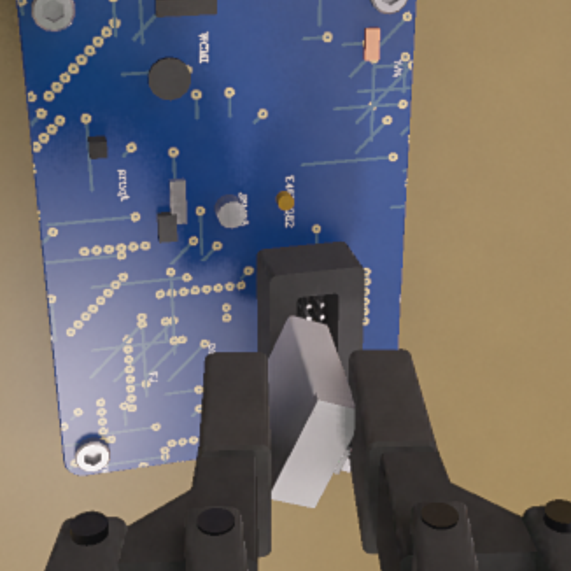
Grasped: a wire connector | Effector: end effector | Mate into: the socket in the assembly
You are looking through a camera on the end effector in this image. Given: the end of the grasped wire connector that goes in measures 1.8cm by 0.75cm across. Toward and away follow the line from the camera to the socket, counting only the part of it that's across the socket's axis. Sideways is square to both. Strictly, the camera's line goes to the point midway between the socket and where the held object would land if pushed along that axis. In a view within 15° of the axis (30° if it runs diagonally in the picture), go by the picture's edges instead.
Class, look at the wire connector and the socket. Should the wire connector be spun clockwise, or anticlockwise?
anticlockwise

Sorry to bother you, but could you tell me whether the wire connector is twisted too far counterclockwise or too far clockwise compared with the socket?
Clockwise

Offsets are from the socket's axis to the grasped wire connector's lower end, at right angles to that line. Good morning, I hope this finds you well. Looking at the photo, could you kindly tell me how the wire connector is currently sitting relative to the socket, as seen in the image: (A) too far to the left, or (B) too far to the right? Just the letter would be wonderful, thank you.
A

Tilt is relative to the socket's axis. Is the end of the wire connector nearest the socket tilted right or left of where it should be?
right

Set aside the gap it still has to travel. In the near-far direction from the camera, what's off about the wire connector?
It's too near the camera.

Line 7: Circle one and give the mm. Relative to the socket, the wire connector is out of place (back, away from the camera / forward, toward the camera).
Forward, toward the camera, 3.0 mm

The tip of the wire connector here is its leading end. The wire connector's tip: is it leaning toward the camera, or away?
toward

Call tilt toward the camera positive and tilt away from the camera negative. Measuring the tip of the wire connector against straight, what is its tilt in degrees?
+1.9°

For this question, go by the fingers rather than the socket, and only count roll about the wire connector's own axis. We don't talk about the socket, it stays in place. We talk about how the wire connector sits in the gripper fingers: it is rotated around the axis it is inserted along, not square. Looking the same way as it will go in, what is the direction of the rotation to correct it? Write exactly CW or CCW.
CCW

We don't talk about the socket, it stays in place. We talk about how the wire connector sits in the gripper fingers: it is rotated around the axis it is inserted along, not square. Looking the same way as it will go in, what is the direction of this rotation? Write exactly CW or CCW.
CW
